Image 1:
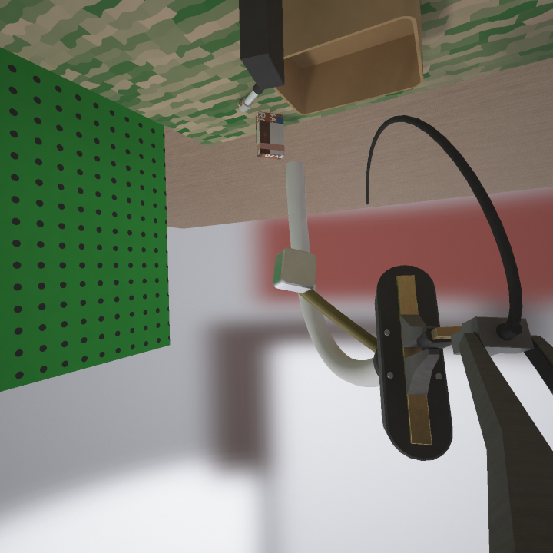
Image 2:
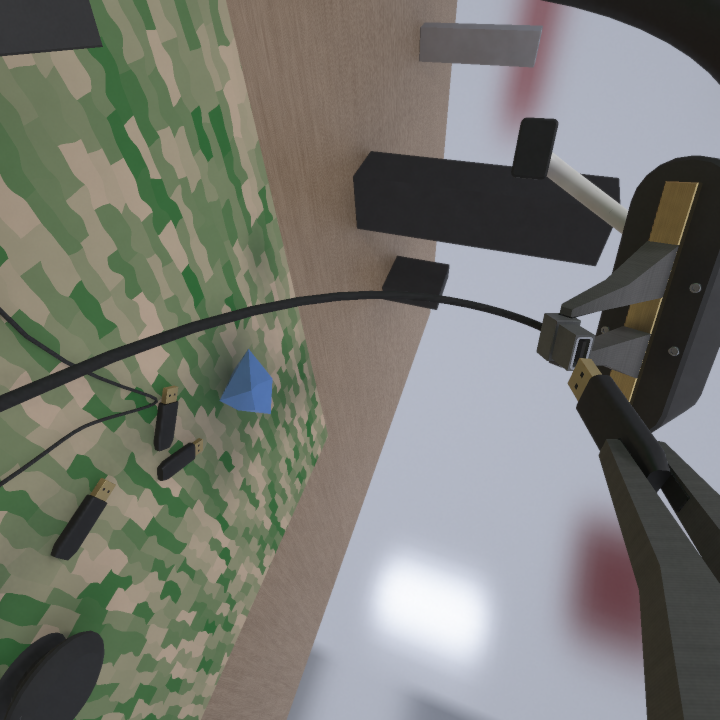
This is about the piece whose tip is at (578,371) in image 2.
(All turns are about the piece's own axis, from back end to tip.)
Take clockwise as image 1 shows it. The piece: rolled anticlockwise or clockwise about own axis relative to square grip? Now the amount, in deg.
anticlockwise, 3°
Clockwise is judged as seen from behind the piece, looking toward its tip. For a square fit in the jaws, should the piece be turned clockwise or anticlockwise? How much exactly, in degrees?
anticlockwise, 3°
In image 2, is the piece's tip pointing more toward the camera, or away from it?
away
